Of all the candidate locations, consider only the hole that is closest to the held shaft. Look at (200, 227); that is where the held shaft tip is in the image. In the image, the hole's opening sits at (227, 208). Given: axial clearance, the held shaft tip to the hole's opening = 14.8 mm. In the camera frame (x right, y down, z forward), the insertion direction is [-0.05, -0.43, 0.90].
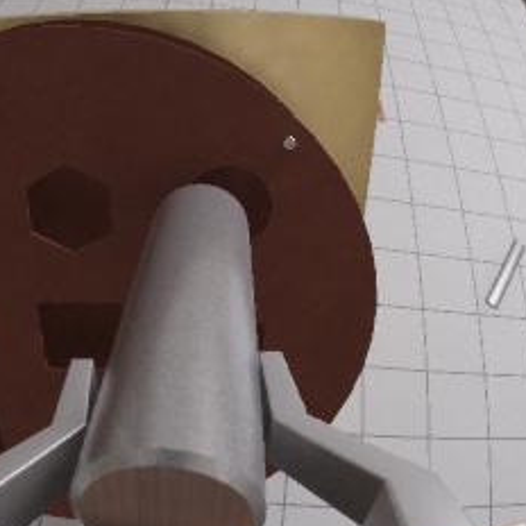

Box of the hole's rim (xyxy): [183, 166, 271, 248]
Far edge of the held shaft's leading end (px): (208, 263)
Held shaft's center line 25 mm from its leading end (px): (196, 263)
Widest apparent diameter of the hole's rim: 89 px
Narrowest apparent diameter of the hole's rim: 81 px
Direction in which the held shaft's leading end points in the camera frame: [0.06, -0.40, 0.91]
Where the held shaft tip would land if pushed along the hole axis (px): (197, 208)
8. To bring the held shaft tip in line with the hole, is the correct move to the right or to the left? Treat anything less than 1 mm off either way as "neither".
Right
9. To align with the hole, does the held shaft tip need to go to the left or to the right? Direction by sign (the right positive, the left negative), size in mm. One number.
10.1
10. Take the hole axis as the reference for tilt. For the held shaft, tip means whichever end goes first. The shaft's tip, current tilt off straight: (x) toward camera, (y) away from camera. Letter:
y
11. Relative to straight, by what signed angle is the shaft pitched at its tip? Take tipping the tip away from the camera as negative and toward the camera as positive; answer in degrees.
-3°
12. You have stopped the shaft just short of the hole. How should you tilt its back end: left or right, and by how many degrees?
Right, 6°
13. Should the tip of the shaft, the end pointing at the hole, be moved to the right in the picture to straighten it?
No
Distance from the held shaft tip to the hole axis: 10.4 mm
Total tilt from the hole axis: 7°
